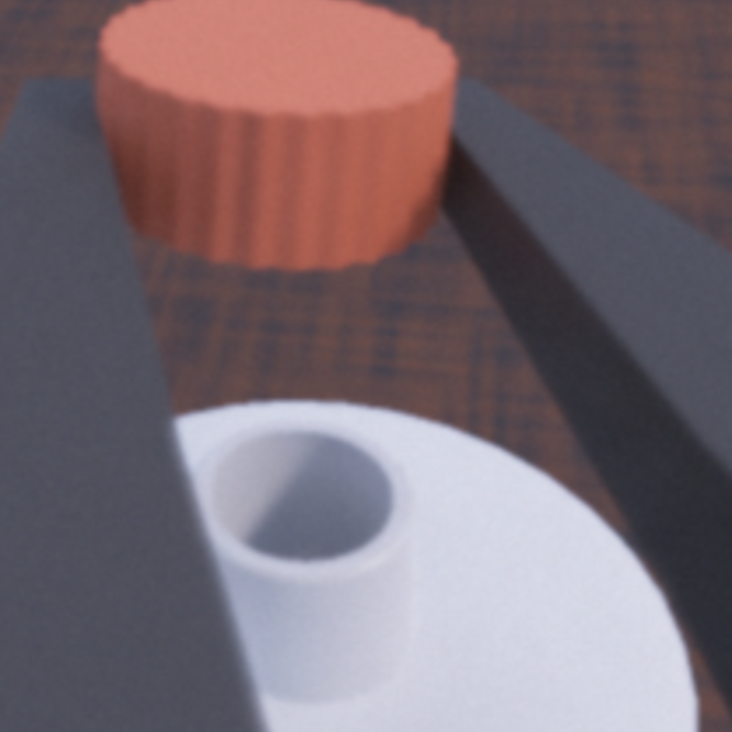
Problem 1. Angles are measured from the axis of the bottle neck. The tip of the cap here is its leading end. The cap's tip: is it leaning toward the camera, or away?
toward
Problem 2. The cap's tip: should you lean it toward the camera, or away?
away
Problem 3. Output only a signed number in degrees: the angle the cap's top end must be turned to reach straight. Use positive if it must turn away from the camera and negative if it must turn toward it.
-8.7
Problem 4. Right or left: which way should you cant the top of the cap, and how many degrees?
Left, 6.6 degrees
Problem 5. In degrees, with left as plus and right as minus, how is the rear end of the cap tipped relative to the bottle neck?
-6.6°
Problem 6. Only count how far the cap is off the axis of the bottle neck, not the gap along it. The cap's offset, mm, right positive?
-1.7 mm
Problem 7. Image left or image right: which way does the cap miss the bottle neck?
Image left
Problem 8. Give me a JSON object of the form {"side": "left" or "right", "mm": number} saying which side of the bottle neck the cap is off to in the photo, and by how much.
{"side": "left", "mm": 1.7}
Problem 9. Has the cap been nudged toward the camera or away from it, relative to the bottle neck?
Toward it
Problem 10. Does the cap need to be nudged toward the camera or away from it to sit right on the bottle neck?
Away from it
